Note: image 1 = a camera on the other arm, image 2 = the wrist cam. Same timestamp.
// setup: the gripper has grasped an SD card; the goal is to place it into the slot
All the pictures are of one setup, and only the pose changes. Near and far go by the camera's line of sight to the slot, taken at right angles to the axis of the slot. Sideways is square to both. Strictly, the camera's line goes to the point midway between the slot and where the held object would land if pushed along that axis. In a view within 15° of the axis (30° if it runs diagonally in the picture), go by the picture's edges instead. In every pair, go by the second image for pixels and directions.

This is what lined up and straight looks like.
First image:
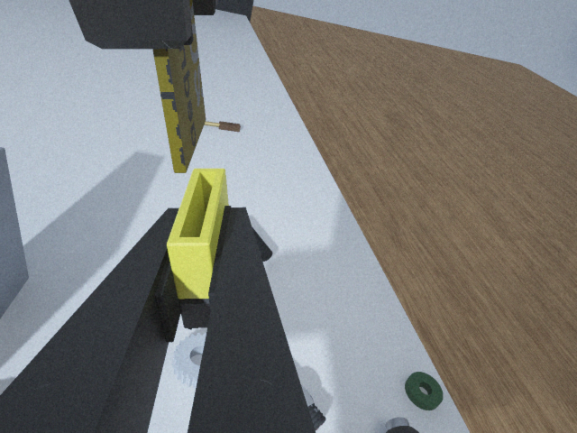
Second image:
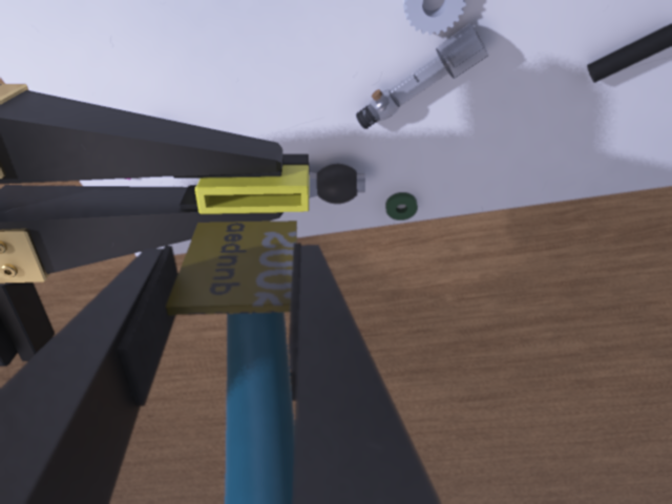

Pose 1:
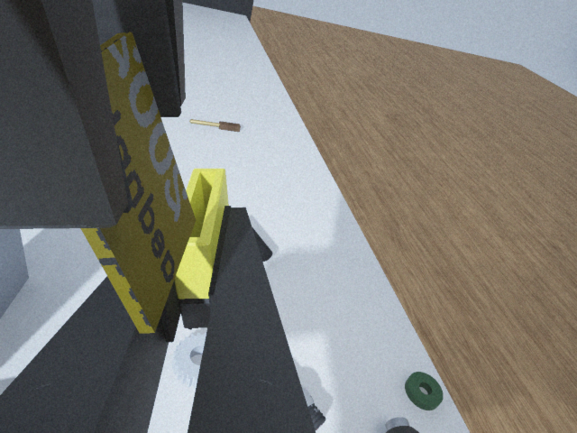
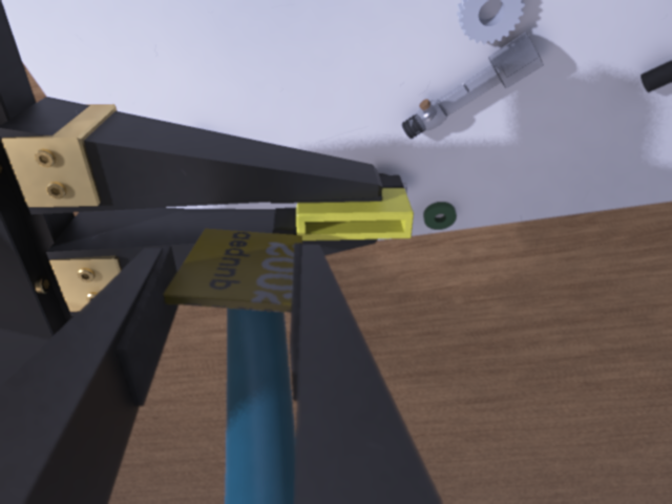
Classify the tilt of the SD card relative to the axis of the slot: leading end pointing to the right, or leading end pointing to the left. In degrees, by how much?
Right, 3°
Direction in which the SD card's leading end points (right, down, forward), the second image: [0.00, -0.43, 0.90]

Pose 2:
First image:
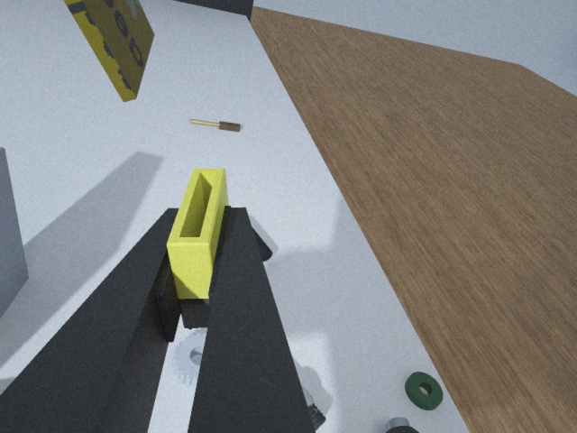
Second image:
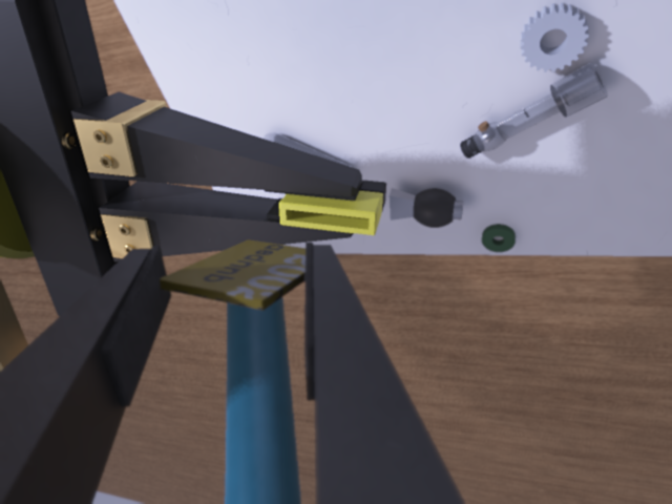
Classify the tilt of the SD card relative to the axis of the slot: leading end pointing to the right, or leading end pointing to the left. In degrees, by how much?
Right, 16°
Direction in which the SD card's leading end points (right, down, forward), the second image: [0.40, -0.27, 0.88]

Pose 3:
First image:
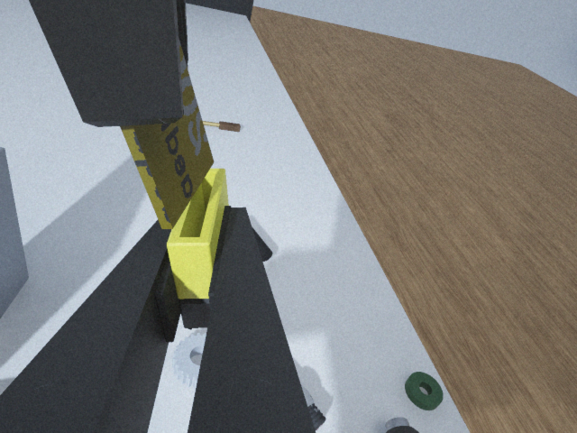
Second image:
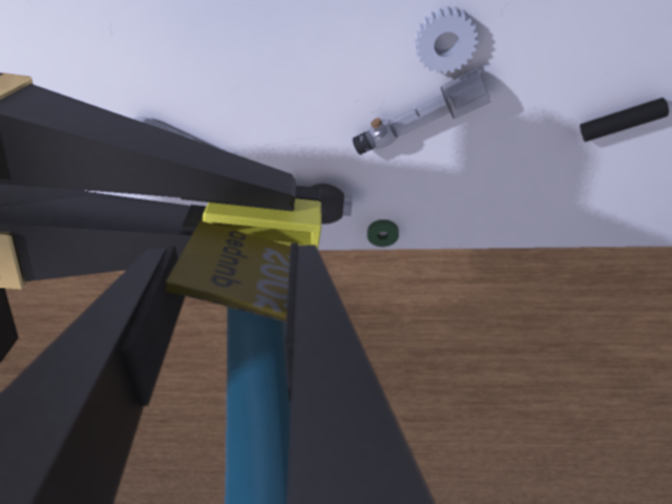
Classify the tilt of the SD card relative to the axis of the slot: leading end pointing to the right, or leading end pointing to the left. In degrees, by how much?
Right, 2°
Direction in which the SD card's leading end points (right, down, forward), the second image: [-0.06, -0.41, 0.91]
